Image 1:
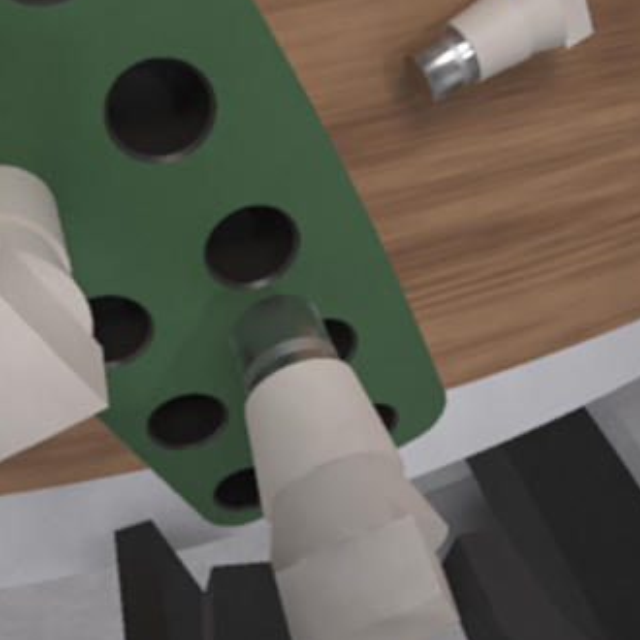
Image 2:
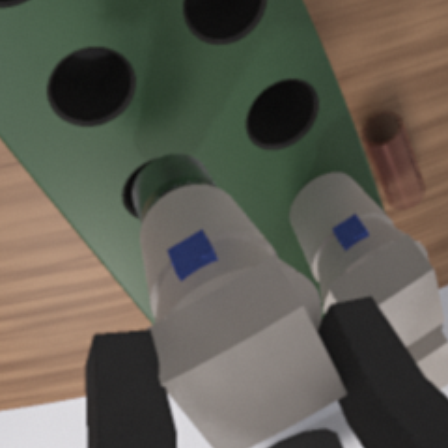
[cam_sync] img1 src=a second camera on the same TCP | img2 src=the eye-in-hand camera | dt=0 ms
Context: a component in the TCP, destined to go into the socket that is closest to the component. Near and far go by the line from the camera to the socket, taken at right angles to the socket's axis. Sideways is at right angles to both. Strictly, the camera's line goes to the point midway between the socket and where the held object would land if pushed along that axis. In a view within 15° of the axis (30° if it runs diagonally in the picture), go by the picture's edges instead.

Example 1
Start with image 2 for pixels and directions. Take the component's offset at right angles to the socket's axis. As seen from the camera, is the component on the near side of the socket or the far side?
near
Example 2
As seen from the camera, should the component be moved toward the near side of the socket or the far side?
far
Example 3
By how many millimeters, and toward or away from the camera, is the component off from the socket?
10.3 mm toward the camera.
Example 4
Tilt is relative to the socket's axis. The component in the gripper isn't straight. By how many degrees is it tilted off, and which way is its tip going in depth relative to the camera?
8°, tip away from the camera
